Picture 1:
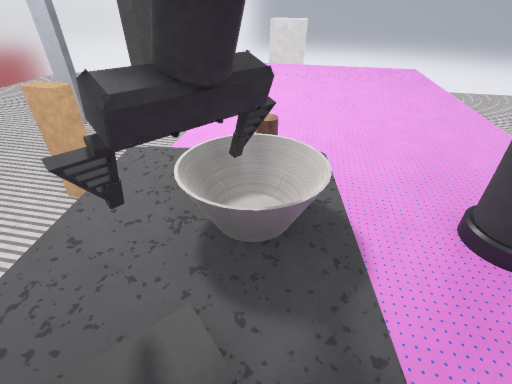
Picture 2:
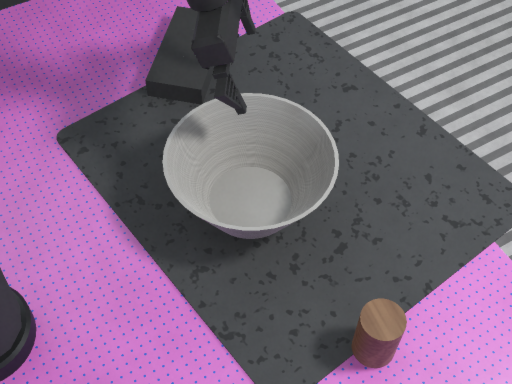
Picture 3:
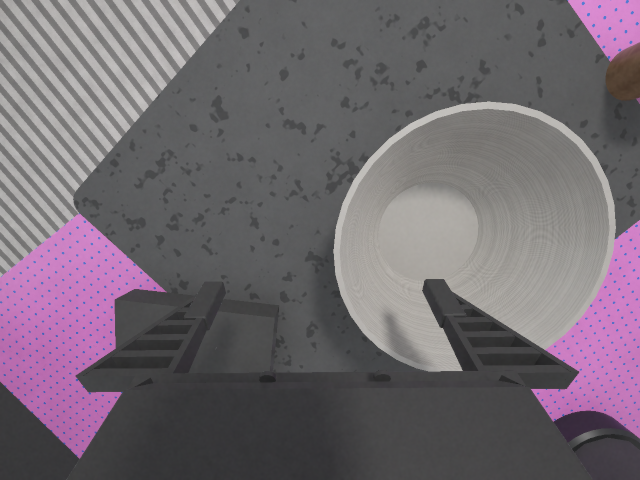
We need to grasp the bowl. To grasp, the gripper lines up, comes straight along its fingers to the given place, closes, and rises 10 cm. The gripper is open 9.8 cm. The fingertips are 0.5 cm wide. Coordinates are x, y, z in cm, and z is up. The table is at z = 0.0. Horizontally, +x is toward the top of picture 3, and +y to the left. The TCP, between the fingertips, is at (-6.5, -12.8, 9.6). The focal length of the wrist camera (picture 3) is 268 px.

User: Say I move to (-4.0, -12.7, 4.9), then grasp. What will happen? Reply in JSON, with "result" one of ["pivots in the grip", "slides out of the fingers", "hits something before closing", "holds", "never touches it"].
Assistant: {"result": "pivots in the grip"}

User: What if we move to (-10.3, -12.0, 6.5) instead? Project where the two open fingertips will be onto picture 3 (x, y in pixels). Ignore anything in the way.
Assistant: (233, 326) and (387, 324)

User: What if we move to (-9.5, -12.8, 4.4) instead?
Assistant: (253, 301) and (392, 300)

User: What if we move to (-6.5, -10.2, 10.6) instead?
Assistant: (160, 295) and (373, 292)

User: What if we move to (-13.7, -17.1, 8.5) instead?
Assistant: (312, 397) and (481, 396)

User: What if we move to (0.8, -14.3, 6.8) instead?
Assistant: (262, 142) and (440, 139)

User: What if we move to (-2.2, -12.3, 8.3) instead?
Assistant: (217, 199) and (408, 196)

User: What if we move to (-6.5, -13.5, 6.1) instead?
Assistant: (255, 267) and (412, 265)
